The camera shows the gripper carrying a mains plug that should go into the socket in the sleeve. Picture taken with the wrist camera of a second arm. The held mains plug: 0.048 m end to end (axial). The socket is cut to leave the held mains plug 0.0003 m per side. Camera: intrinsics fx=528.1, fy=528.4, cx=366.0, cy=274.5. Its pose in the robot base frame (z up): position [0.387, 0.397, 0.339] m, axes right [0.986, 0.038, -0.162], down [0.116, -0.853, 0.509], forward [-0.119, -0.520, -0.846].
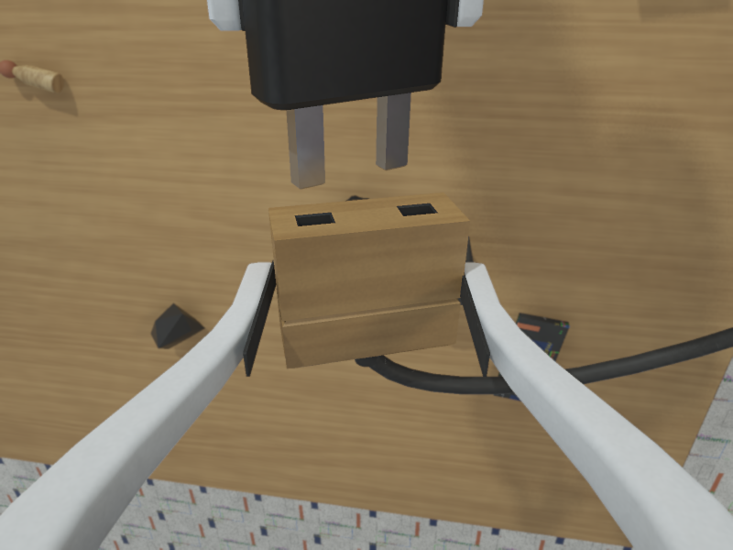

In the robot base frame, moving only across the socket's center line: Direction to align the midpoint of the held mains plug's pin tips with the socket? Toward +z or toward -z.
+z
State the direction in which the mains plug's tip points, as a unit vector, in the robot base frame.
[0.03, -1.00, -0.01]
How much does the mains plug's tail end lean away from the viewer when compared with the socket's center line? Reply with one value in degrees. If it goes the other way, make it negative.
0
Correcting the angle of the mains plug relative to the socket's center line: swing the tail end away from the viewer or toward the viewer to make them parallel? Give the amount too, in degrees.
0°
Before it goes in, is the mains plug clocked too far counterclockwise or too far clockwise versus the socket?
counterclockwise
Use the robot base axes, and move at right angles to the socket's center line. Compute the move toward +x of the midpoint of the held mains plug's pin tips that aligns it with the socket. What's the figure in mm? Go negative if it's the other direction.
5.5
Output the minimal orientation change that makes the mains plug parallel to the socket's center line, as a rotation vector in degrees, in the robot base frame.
[0, 0, 0]
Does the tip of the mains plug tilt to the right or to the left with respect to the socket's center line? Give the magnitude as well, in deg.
0°
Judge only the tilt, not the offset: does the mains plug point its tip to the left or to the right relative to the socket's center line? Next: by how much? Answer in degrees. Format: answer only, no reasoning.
0°
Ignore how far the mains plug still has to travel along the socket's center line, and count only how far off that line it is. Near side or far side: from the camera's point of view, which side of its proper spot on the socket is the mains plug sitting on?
Far side
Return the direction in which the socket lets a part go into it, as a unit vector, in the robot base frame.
[0.03, -1.00, 0.00]
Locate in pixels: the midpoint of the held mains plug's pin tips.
(351, 175)
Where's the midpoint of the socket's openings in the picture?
(366, 214)
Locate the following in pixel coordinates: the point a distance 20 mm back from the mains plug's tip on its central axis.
(351, 83)
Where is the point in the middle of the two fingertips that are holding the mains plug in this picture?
(350, 27)
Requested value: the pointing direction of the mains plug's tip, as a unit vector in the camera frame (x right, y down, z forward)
[-0.01, 0.85, 0.52]
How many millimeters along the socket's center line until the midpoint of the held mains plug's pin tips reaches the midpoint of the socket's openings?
3.6 mm
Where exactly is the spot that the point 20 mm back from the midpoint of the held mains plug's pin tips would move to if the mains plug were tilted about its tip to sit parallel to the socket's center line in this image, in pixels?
(350, 83)
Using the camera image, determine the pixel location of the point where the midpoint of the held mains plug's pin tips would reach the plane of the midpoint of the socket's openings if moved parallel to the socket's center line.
(351, 190)
